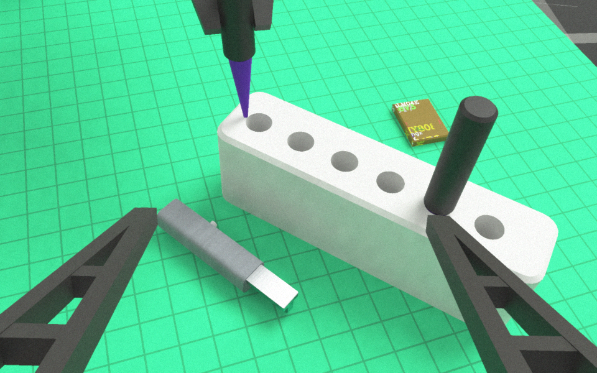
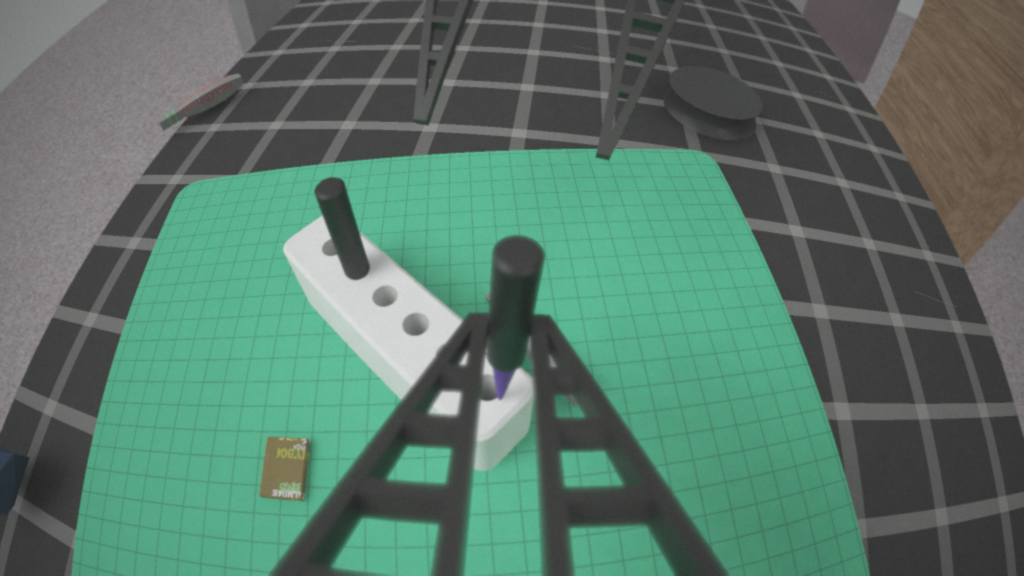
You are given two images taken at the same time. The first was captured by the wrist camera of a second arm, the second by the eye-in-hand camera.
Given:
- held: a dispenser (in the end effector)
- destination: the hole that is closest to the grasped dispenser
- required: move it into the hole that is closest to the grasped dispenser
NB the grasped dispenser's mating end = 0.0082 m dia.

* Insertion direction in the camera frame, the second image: [-0.02, 0.58, 0.81]
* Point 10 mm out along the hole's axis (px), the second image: (486, 373)
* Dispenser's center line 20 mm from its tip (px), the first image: (241, 73)
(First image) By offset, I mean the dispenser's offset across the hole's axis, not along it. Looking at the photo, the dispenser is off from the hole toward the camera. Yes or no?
No
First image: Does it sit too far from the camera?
Yes.
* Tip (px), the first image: (245, 116)
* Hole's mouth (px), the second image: (487, 387)
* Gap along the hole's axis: 0 mm
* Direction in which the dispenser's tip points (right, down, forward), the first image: [-0.01, 0.62, 0.79]
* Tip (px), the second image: (500, 398)
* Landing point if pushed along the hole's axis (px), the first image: (245, 116)
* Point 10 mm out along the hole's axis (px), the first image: (259, 101)
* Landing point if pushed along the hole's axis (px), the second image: (500, 398)
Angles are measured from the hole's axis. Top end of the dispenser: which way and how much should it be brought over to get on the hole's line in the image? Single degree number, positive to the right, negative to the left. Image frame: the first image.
3.0°
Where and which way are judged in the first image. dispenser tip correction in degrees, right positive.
-3.0
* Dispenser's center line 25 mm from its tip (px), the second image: (504, 362)
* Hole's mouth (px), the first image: (259, 122)
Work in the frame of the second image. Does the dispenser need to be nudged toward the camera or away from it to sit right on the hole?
Away from it
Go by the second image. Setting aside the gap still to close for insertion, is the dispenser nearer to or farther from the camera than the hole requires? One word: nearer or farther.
nearer
